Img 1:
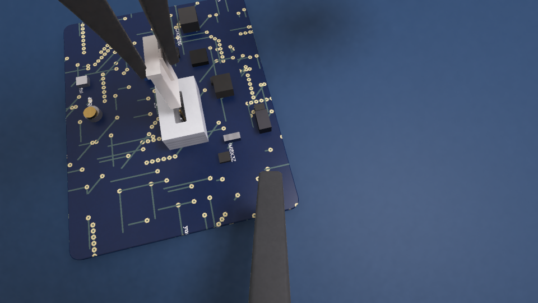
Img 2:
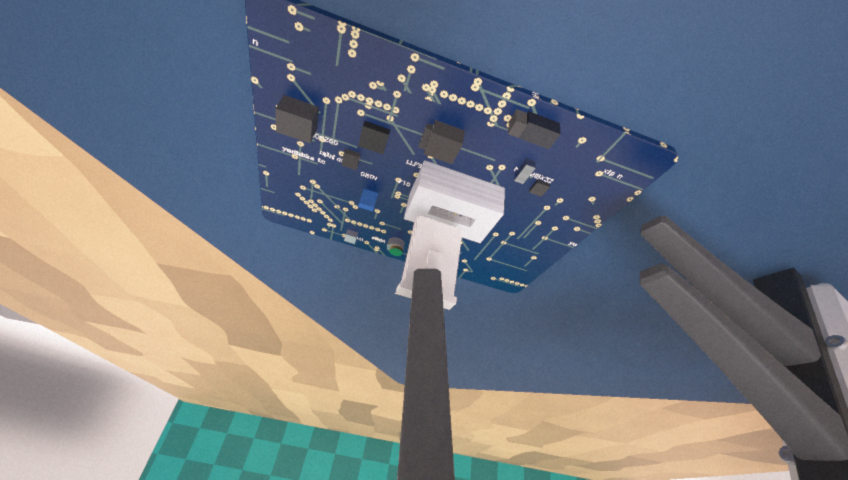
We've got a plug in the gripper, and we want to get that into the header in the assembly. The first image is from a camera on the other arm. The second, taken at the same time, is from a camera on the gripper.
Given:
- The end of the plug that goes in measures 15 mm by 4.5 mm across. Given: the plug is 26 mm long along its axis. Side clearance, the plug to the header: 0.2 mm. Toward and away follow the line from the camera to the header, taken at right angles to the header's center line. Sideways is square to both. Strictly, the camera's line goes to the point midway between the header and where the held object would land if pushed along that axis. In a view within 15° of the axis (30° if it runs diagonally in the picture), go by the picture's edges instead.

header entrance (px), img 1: (178, 106)
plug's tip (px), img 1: (174, 93)
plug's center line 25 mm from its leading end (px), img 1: (152, 56)
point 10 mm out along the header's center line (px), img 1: (172, 95)
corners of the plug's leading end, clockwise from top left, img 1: (167, 79), (177, 77), (181, 107), (170, 109)
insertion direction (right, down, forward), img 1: [0.00, 0.34, 0.94]
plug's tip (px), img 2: (438, 225)
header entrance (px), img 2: (451, 216)
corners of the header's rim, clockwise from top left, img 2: (432, 205), (476, 219), (470, 227), (427, 213)
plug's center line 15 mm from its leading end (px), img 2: (431, 265)
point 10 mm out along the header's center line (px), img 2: (448, 241)
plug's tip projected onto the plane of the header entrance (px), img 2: (440, 212)
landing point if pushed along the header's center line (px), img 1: (177, 99)
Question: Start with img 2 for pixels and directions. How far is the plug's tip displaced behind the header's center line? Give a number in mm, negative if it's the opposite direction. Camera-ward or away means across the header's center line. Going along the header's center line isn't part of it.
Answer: -1
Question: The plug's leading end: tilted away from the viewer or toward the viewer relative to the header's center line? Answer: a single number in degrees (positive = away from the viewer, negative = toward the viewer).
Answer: -2
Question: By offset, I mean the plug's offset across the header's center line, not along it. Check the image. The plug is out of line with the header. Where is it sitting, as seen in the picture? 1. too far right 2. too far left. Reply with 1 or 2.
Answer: 2
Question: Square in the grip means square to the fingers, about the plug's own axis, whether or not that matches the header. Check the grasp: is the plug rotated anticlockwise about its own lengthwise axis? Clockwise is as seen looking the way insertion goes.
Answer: no
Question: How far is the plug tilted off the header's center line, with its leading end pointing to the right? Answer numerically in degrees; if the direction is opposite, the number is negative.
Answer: 0
